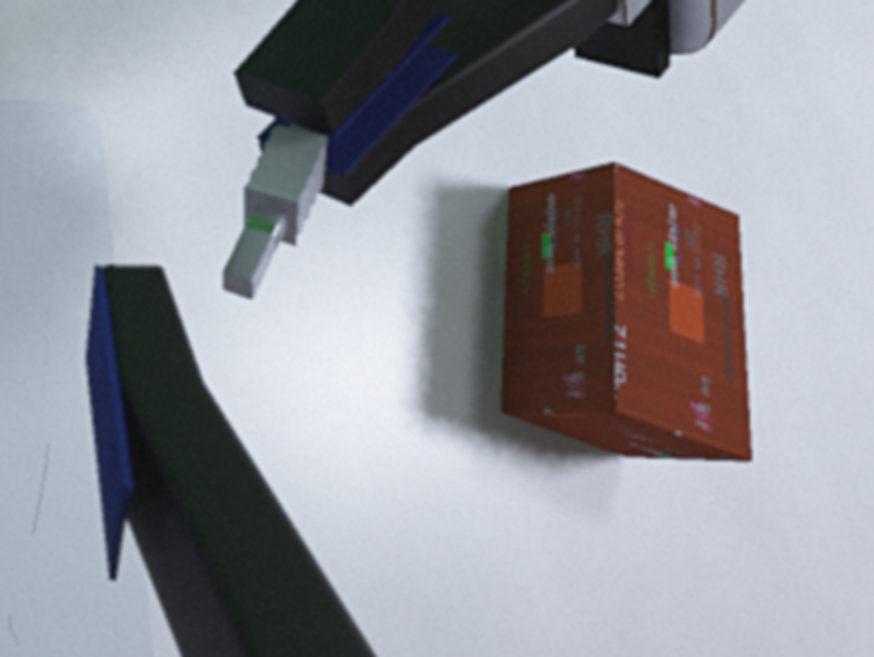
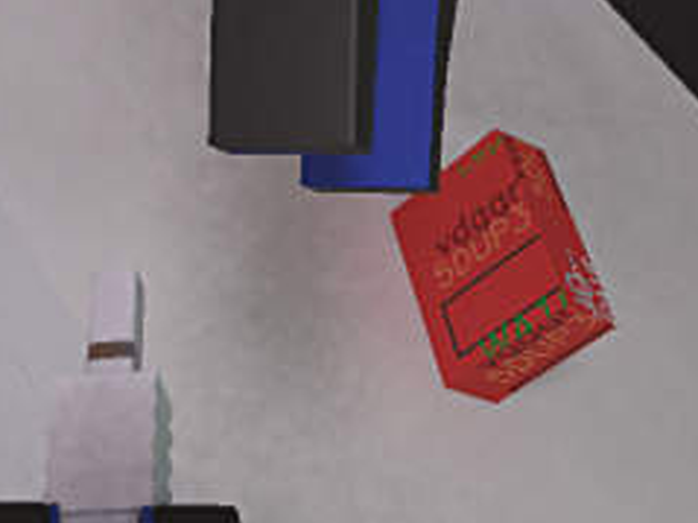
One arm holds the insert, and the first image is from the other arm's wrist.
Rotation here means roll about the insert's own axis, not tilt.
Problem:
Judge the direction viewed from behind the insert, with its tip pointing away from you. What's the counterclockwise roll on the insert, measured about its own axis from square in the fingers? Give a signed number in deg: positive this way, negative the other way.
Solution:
14
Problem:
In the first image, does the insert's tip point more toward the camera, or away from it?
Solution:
Toward
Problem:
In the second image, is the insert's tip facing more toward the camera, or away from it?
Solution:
Away
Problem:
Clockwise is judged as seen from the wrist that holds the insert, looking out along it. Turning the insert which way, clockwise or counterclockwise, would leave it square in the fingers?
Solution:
Clockwise
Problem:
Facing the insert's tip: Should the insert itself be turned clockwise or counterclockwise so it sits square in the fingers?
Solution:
Counterclockwise
